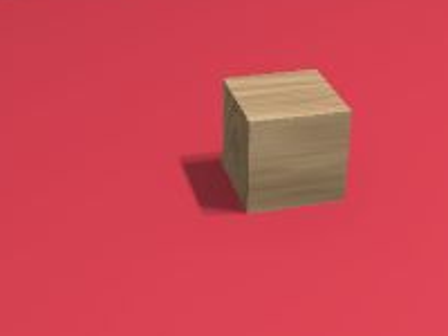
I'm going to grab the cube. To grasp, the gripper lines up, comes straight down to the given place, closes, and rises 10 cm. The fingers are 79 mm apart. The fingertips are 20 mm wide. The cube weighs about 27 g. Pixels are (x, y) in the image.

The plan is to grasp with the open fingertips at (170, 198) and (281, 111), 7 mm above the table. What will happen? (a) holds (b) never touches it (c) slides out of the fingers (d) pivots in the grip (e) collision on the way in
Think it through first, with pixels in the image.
Way in: clear.
The fingers overlap it by 29 mm from their tips.
They meet a corner or a slope.
That's too steep for friction to hold.
Answer: c
